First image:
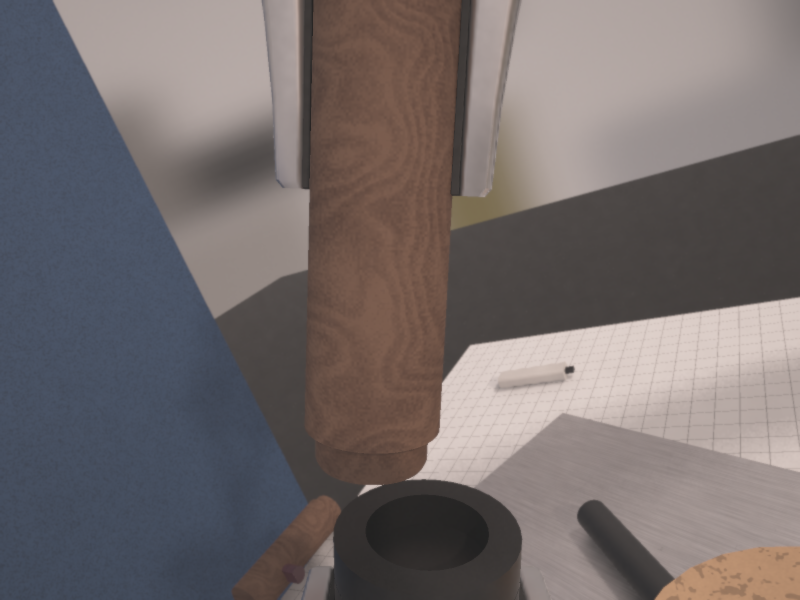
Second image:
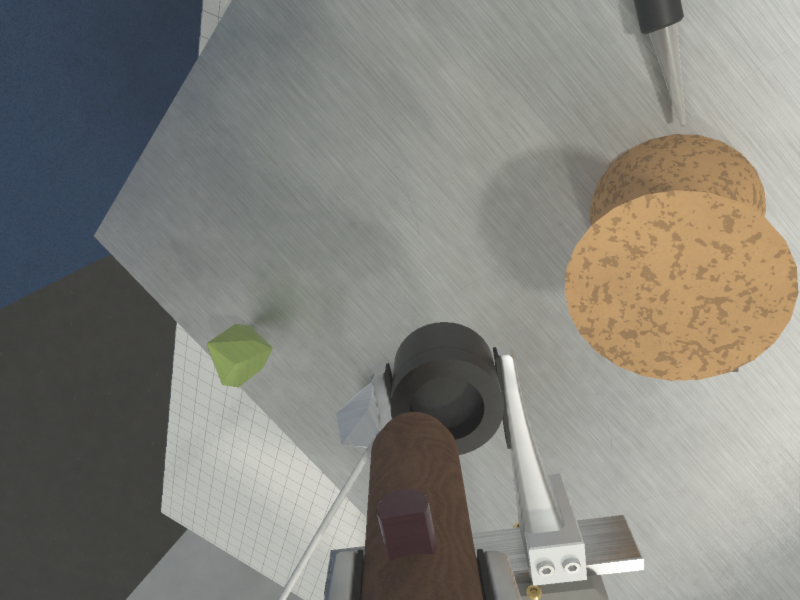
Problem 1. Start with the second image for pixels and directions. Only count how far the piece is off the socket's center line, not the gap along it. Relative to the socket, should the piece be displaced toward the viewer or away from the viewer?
Toward the viewer
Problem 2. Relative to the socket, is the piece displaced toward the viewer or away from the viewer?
Away from the viewer
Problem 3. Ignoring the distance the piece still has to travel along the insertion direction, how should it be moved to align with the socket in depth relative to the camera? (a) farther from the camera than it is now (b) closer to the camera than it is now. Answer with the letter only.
b
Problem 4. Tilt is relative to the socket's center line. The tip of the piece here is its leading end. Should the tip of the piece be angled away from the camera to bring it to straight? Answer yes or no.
no
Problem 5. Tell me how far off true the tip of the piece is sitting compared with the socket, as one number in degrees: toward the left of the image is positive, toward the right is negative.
2°
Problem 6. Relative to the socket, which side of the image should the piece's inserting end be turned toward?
Right
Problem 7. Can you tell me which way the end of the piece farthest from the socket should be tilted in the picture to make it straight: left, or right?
Left
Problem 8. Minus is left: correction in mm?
9 mm
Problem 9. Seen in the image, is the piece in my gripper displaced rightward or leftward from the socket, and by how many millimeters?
Leftward, 9 mm
